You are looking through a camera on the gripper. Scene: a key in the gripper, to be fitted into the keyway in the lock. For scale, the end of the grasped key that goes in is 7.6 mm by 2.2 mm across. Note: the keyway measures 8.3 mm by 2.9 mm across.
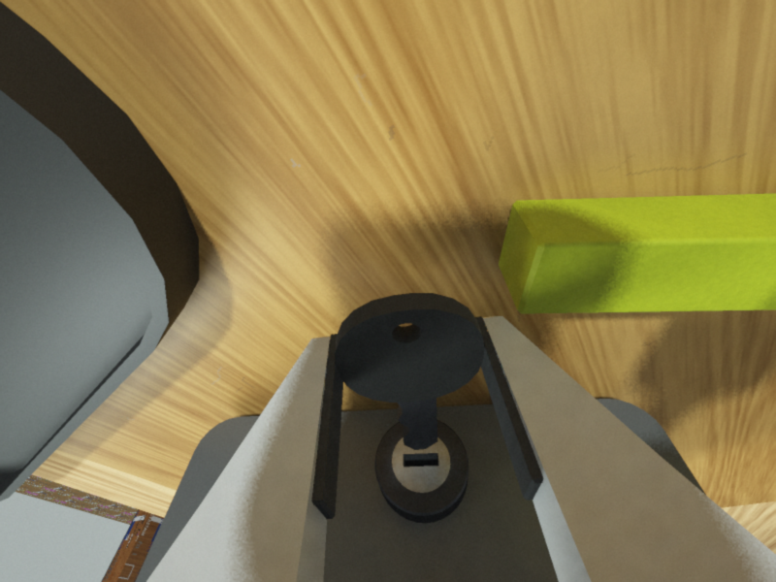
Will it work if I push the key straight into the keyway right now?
No. Turn the key 4° clockwise, as seen from its rear end. Then slide it straight in.
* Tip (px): (419, 444)
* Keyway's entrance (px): (420, 459)
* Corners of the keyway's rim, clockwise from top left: (403, 454), (437, 452), (439, 465), (403, 467)
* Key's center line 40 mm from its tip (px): (404, 316)
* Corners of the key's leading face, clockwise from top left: (414, 439), (424, 438), (425, 449), (415, 450)
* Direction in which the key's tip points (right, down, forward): [0.12, 0.75, 0.65]
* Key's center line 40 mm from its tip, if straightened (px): (403, 316)
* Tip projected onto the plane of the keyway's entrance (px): (421, 459)
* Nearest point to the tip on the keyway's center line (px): (418, 444)
